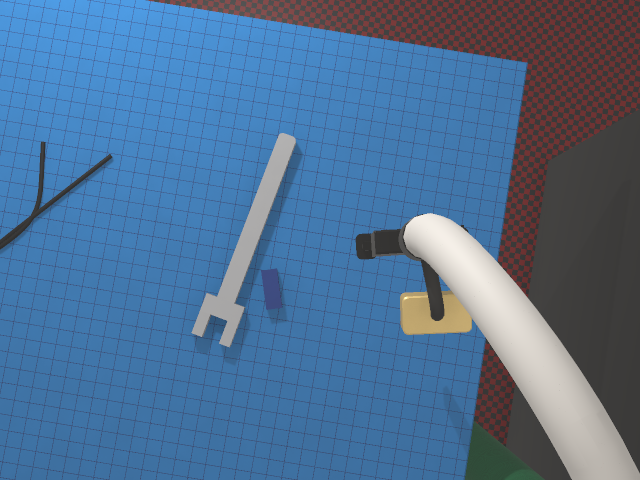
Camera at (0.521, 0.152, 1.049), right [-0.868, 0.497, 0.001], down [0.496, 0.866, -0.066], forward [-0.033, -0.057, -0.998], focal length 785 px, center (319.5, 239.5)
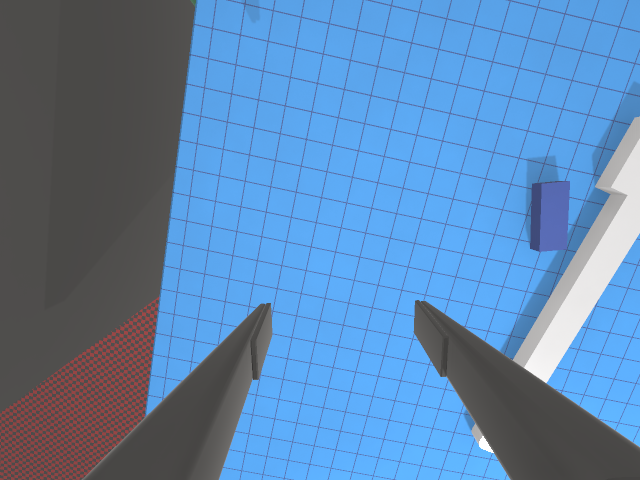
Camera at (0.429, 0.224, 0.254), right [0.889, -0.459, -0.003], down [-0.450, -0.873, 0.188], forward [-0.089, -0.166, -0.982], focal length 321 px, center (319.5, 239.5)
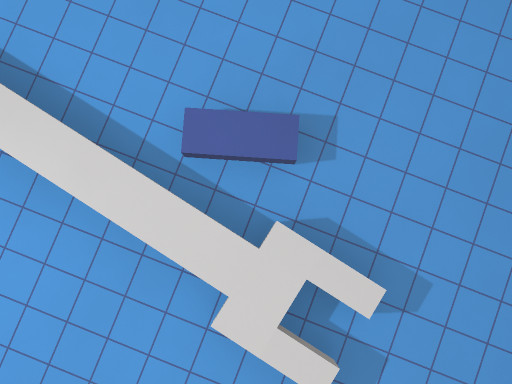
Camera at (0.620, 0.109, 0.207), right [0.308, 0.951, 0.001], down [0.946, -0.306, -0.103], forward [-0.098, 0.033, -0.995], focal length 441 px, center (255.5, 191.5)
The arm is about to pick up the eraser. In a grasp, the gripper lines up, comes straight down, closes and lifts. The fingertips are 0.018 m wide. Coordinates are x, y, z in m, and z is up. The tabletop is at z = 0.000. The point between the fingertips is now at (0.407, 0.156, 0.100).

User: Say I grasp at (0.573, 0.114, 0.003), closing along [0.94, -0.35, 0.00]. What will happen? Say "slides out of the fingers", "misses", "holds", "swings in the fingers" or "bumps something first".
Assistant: bumps something first
